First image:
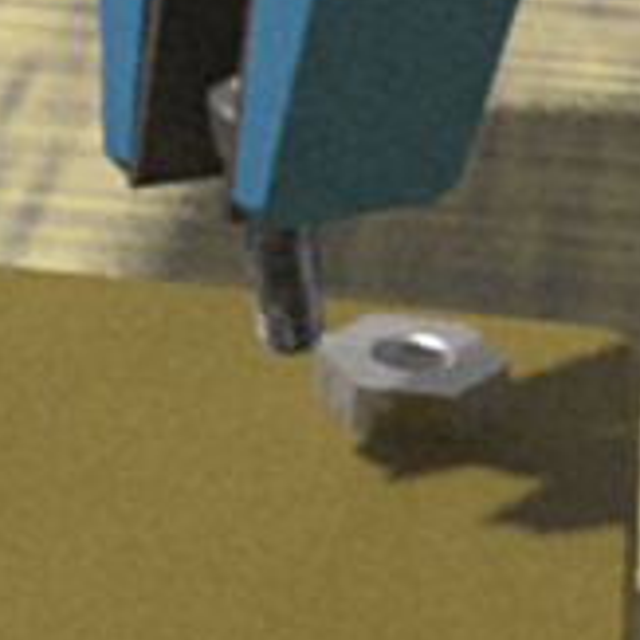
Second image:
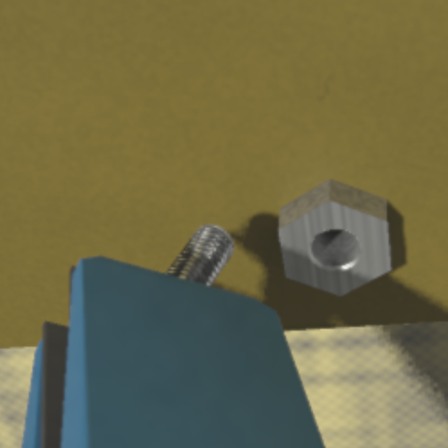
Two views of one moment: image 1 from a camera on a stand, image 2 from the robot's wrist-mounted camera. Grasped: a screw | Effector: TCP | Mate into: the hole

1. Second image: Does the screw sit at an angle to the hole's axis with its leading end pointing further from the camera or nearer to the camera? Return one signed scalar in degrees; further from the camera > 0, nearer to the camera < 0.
+2
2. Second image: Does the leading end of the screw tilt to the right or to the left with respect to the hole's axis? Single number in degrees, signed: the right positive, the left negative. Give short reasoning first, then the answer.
Leading end at [215, 241]
10 mm back along its center line: [167, 307]
If it were straight, that would be at [204, 317]
The difference has a component of 38.0 px to the left
At about 11.67 px/mm, that's 38.0 / 11.67 = 3.3 mm
Its tail end leans asin(3.3 / 10) = 19° that way, so its leading end points to the right
Answer: +19
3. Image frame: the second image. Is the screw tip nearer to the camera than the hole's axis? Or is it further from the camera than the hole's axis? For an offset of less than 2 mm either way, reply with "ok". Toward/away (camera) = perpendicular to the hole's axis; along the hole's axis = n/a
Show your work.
The second image: leading end at [215, 241], hole at [335, 250]
The first image: leading end at [292, 334], hole at [411, 353]
Let g be the gap along the axis, d the offset away from the second image's camera, and s the offset to the right in the second image
s ≈ -11.2 mm
In the second image it looks -0.5 mm out along the axis: 0.64 g + 0.76 d + 0.05 s = -0.5
In the first image it looks 0.5 mm out along the axis: 0.9 g - 0.1 d + 0.42 s = 0.5
Solving: g = 5.3 mm, d = -4.4 mm
Answer: Nearer
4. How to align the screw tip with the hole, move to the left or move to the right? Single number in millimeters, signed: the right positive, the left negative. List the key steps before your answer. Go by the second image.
Leading end at [215, 241], hole at [335, 250]
Gap along the axis ≈ 5.2 mm
Pushed straight in, it lands at [220, 205]
Its miss has a component of 118.4 px to the left
Scale that way ≈ 10.61 px/mm
Offset = 118.4 / 10.61 = 11.2 mm
Answer: +11.2
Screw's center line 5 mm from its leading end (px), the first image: [284, 269]
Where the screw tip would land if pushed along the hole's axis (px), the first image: [288, 415]
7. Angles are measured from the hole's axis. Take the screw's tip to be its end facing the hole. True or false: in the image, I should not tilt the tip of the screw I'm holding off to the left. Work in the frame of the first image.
False
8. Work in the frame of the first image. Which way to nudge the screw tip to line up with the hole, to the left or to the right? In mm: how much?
7.1 mm right
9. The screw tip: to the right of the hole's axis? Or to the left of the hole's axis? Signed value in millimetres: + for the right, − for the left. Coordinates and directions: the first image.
-7.1
